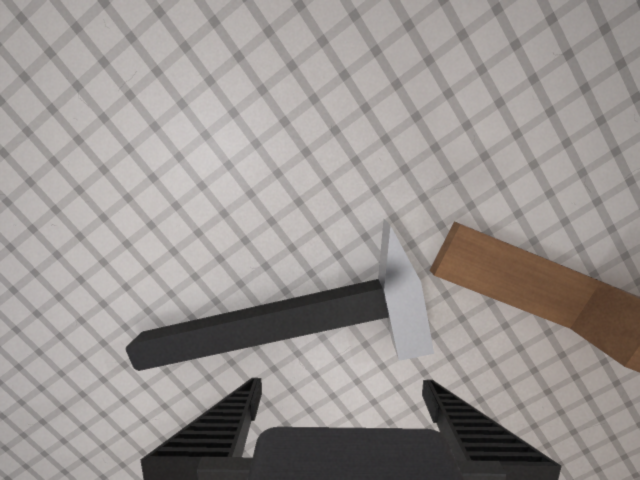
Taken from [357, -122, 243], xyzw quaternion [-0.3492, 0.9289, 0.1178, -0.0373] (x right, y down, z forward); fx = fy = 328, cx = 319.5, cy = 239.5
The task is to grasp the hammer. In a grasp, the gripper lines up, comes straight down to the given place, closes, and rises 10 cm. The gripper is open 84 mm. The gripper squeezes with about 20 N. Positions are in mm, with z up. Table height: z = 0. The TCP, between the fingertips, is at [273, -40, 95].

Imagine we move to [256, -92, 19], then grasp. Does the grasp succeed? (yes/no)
yes

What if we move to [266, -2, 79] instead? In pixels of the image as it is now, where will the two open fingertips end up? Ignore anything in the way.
[236, 415] and [377, 417]

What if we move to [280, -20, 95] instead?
[227, 402] and [384, 404]

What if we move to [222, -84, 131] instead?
[406, 447] and [610, 450]

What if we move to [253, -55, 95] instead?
[309, 388] and [469, 390]

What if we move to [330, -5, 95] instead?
[134, 365] and [295, 367]

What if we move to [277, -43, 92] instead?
[260, 373] and [419, 375]

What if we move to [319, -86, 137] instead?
[218, 307] and [456, 310]

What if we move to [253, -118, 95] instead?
[392, 306] and [565, 308]
